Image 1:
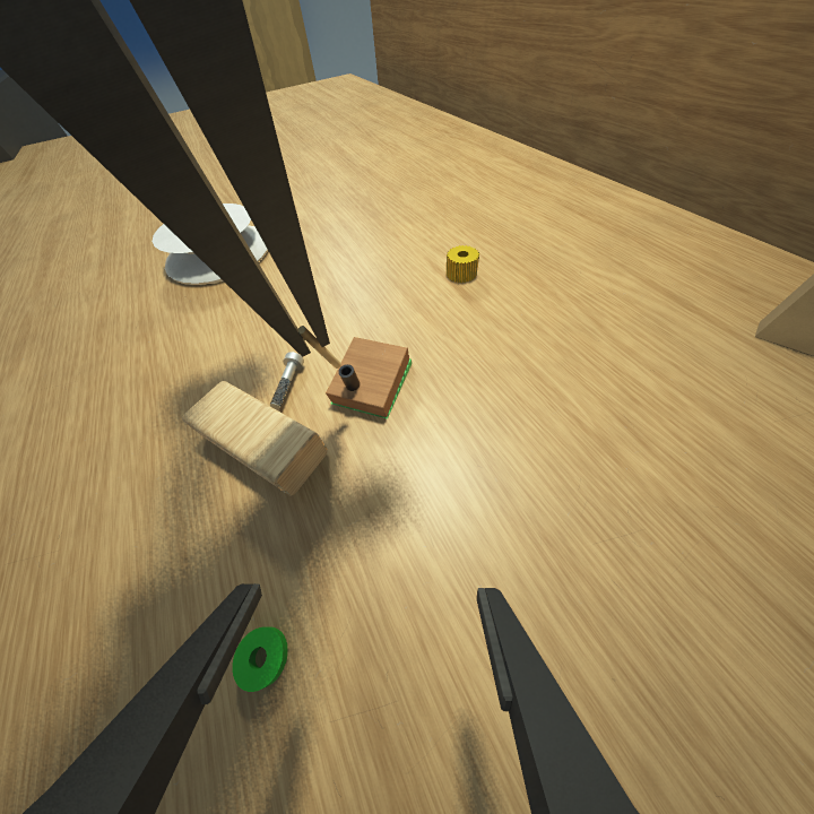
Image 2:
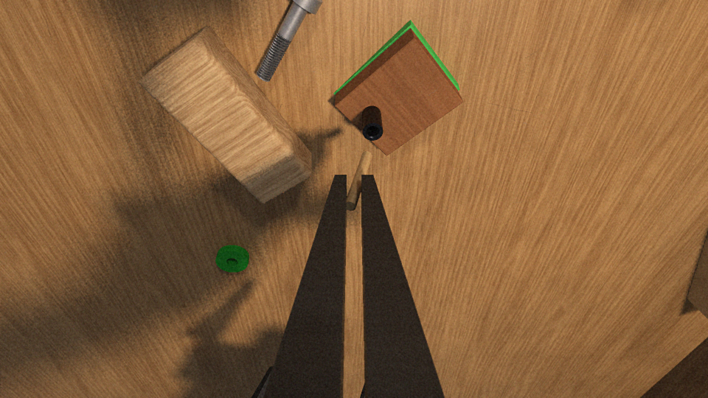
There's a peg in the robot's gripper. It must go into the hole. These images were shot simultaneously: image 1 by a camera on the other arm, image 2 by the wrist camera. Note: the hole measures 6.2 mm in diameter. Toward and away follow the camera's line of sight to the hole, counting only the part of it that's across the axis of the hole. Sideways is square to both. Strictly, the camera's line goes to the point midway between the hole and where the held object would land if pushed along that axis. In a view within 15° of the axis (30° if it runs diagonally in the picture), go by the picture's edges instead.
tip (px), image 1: (337, 364)
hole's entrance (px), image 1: (346, 370)
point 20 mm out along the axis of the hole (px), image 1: (336, 352)
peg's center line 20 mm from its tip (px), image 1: (319, 347)
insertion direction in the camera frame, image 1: [0.12, 0.45, 0.88]
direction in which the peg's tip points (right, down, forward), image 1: [0.31, 0.35, 0.88]
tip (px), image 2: (367, 155)
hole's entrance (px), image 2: (372, 132)
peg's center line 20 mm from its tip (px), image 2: (358, 180)
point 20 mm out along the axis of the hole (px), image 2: (374, 155)
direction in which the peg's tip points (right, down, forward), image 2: [0.21, -0.65, 0.73]
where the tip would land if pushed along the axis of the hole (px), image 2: (366, 138)
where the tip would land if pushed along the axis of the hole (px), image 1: (344, 377)

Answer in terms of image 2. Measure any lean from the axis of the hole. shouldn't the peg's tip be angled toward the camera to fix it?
yes

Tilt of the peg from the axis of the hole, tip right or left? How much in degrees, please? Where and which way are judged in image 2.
12.3° right

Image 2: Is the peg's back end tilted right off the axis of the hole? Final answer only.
no

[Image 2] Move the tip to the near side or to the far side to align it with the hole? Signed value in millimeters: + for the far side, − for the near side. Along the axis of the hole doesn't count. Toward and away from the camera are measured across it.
-4
